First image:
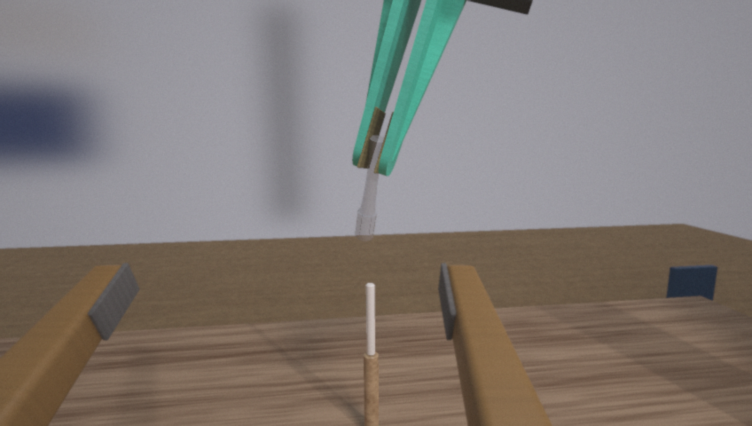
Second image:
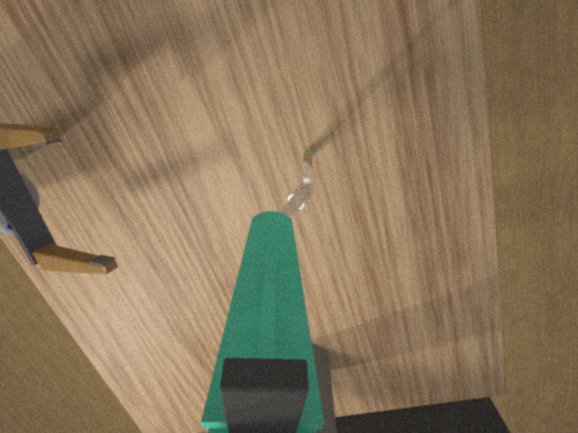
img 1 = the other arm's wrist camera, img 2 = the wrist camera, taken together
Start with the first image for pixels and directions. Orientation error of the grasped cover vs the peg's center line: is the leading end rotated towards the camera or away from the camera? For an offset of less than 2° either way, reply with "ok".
Away
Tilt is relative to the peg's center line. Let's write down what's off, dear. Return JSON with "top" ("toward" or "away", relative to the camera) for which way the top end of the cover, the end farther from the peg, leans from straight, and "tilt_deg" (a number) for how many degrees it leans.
{"top": "toward", "tilt_deg": 23.7}
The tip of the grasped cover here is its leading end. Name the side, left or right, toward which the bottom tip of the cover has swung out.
left
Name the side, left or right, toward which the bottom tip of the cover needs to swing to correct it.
right
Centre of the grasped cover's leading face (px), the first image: [364, 235]
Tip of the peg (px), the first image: [370, 284]
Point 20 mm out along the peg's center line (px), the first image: [369, 250]
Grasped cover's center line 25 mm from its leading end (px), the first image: [369, 198]
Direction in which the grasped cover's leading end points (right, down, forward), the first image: [-0.13, 0.82, 0.55]
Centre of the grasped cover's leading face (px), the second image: [306, 188]
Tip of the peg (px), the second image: [306, 180]
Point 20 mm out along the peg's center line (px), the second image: [306, 189]
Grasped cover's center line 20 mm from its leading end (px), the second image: [293, 204]
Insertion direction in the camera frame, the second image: [0.07, -0.38, 0.92]
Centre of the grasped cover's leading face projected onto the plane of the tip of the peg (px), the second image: [307, 176]
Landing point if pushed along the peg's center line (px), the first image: [364, 283]
